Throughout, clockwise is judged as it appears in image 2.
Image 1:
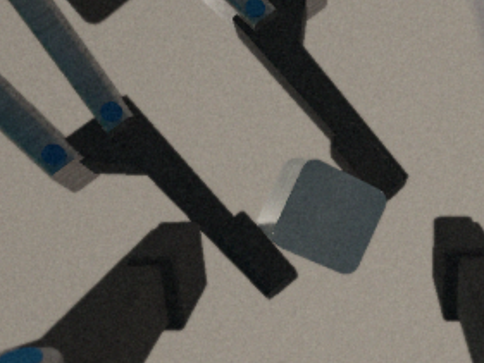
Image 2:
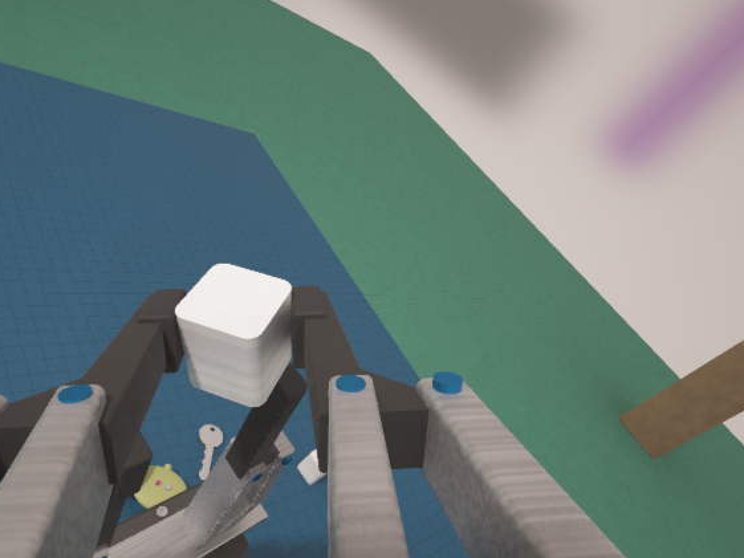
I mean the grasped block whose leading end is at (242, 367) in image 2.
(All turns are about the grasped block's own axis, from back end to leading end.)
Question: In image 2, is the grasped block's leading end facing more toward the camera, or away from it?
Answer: away

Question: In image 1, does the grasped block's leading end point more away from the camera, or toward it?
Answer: toward

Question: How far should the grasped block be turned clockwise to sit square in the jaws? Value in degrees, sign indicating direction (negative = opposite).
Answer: -26
